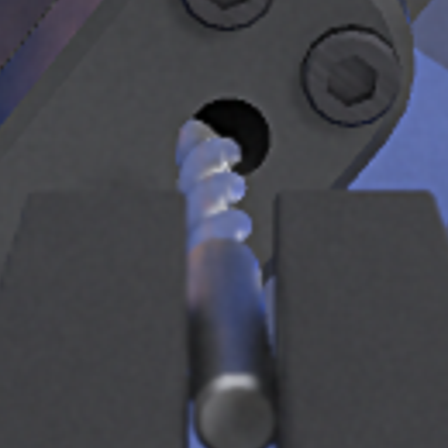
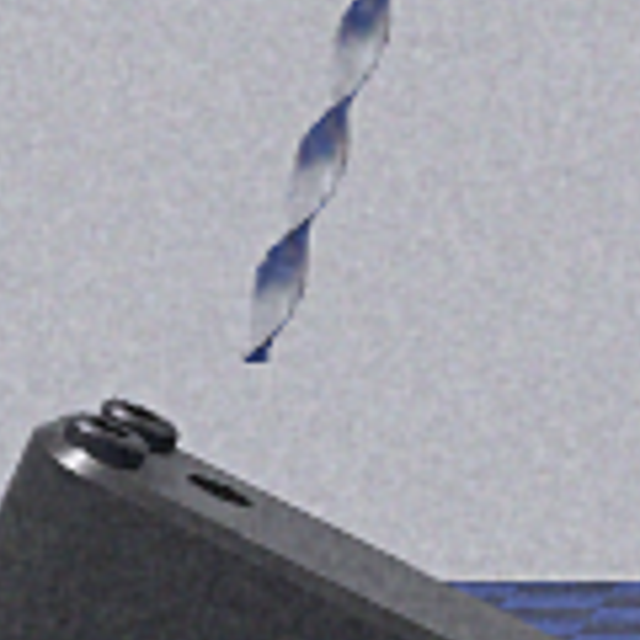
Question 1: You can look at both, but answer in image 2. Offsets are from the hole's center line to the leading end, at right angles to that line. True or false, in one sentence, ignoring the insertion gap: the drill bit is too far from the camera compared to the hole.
False, it is not too far from the camera.
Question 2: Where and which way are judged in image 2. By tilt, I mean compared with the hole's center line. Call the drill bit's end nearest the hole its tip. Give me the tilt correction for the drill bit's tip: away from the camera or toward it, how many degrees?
Toward the camera, 2°
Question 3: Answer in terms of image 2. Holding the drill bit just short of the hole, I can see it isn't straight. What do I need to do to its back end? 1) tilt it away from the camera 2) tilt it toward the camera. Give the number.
1
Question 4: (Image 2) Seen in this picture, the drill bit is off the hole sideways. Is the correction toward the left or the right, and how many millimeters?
Toward the right, 1.8 mm
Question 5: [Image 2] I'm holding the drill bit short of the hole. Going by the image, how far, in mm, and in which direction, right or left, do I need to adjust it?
1.8 mm, right
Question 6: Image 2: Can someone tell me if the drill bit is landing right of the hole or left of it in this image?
It's landing left of it.
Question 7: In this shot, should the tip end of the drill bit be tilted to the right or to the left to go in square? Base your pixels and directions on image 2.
It should be tilted to the left.
